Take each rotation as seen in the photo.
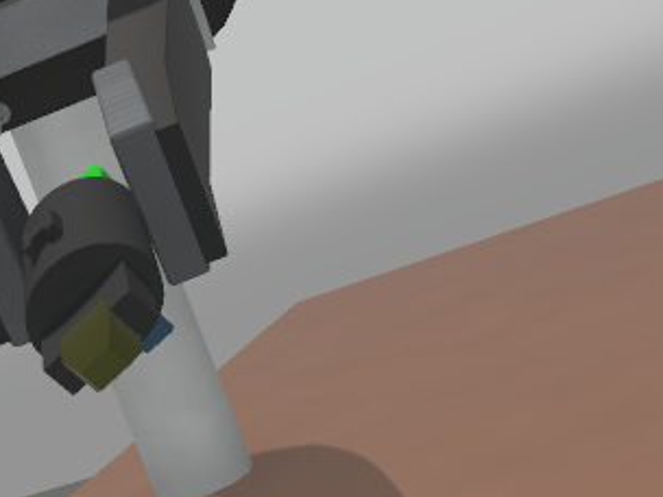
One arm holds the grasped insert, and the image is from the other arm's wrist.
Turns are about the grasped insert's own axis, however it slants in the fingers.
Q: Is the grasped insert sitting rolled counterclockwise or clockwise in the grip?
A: counterclockwise
